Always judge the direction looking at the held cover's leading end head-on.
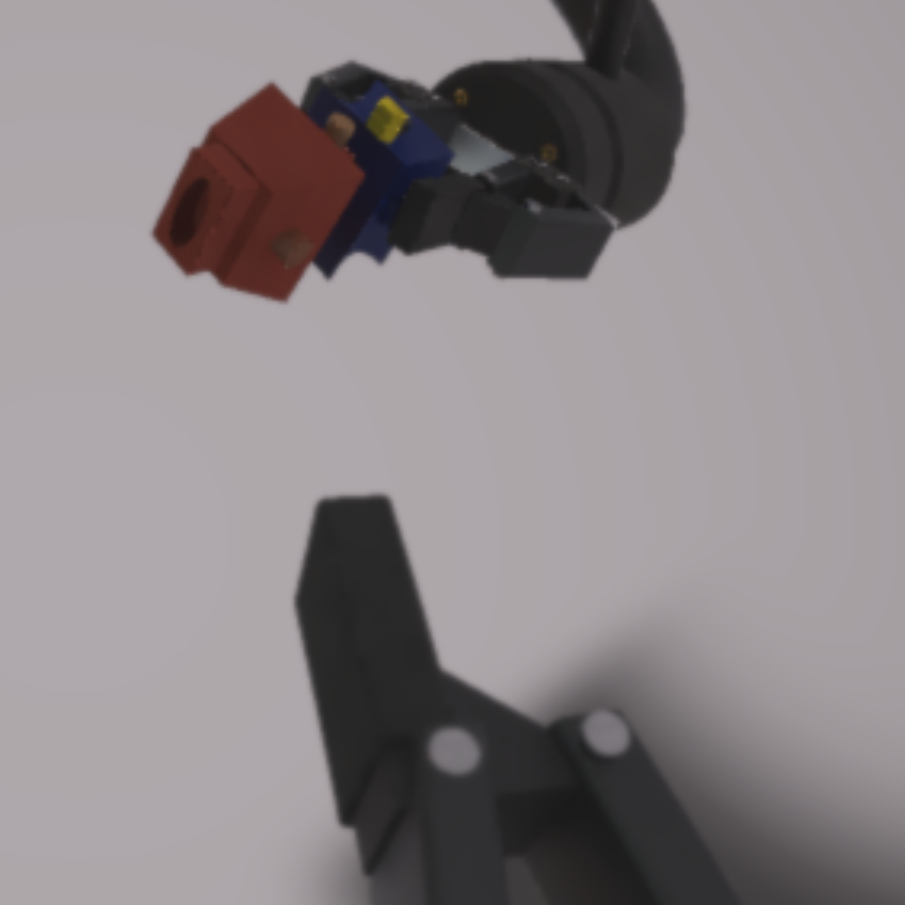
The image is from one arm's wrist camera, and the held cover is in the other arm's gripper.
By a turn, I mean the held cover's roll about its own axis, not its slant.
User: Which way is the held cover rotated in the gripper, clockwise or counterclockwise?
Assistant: Clockwise
